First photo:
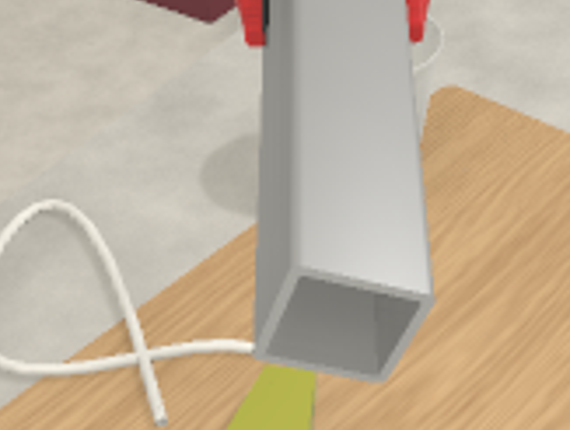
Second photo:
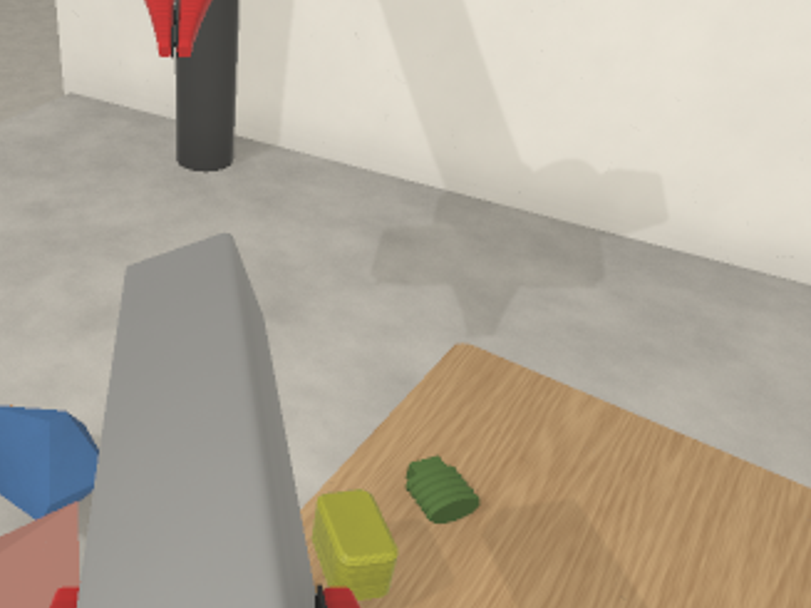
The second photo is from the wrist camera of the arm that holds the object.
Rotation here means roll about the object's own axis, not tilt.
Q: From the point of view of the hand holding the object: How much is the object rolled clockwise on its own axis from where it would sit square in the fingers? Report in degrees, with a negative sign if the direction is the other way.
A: -21

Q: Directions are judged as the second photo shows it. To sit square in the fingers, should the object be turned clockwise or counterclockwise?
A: clockwise

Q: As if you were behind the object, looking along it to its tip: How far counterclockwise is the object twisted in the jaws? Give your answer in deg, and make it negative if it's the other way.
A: 21

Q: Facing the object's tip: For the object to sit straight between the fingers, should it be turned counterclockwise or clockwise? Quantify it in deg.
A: counterclockwise, 21 degrees
